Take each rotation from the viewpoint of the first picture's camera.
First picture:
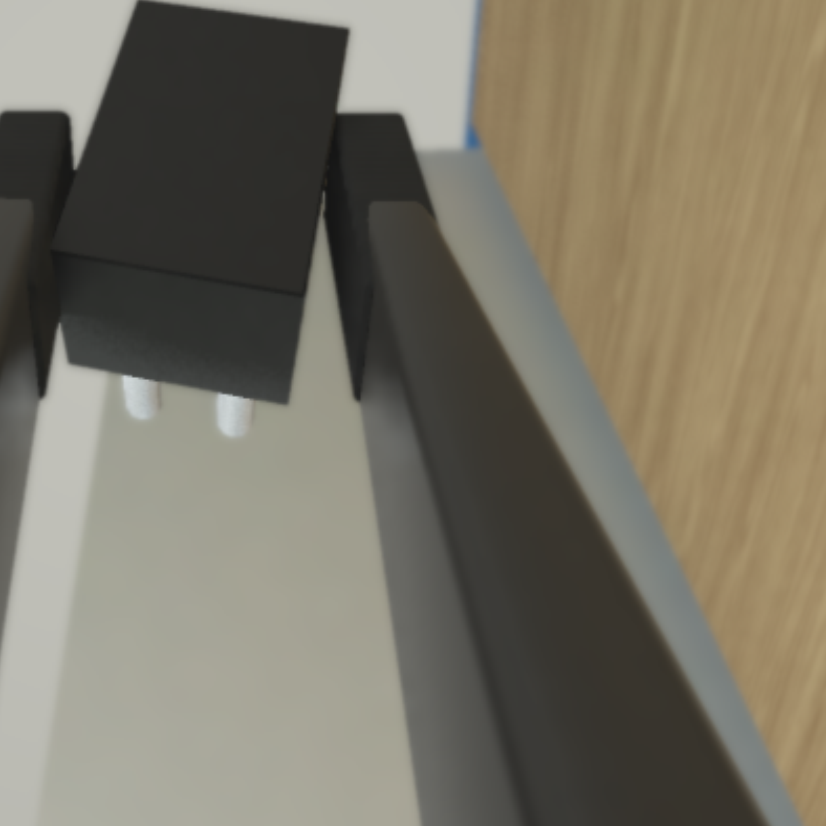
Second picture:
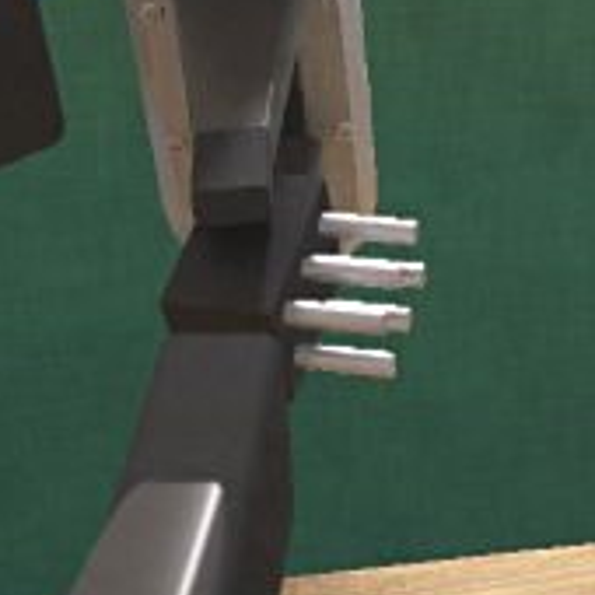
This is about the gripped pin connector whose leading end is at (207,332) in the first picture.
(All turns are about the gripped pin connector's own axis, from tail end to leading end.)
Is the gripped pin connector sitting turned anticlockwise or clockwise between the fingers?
clockwise
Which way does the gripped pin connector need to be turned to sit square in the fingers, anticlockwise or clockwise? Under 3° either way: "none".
anticlockwise
